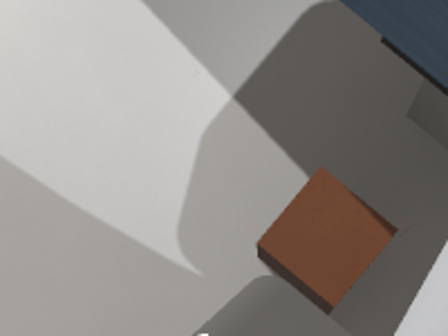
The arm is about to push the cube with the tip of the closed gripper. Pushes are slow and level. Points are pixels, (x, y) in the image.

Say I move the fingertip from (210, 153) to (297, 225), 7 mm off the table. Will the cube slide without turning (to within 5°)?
Yes.
